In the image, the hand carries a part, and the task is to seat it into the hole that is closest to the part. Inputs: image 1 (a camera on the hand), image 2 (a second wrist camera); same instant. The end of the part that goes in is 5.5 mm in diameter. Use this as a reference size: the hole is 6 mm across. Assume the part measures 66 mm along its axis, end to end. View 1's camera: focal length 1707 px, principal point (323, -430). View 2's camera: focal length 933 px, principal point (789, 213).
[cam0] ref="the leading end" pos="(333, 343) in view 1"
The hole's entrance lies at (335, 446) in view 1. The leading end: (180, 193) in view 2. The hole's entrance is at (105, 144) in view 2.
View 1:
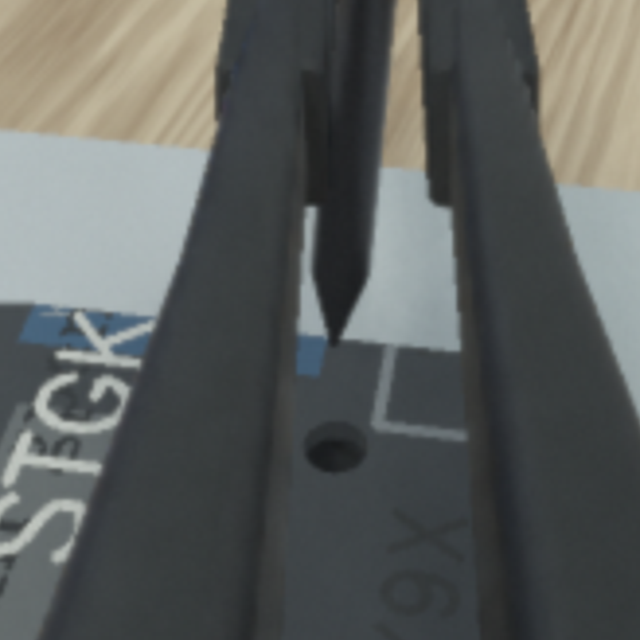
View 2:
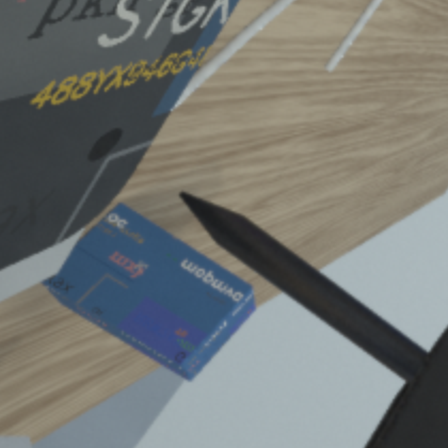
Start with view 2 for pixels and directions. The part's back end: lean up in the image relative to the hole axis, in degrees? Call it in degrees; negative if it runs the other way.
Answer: -3

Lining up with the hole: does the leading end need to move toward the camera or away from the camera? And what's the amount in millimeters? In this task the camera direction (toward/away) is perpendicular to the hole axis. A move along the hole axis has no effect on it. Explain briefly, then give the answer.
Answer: View 2: leading end at (180, 193), hole at (105, 144)
View 1: leading end at (333, 343), hole at (335, 446)
Let g be the gap along the axis, d the offset away from view 2's camera, and s the offset downward in view 2
s ≈ 0.0 mm
In view 2 it looks 11.1 mm out along the axis: 0.94 g + 0.33 d = 11.1
In view 1 it looks 0.0 mm across the axis (right is positive): 0.67 d + 0.74 s = 0.0
Solving: g = 11.8 mm, d = 0.0 mm
=> 0.0 mm

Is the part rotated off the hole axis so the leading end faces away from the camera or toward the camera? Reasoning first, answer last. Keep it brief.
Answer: If it were straight, the part would be seen about 75° from end-on
It's seen about 78° from end-on
Its back end leans 78 - 75 = 3° away from the camera, so its leading end points toward the camera
=> Toward
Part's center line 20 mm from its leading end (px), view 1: (350, 156)
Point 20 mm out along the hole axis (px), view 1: (332, 268)
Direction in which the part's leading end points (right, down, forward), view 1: [-0.07, 0.95, 0.31]
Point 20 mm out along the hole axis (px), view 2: (231, 226)
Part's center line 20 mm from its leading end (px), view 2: (297, 279)
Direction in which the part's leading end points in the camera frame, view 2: [-0.73, -0.64, -0.24]
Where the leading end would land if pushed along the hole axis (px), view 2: (105, 144)
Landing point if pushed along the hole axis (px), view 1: (335, 446)
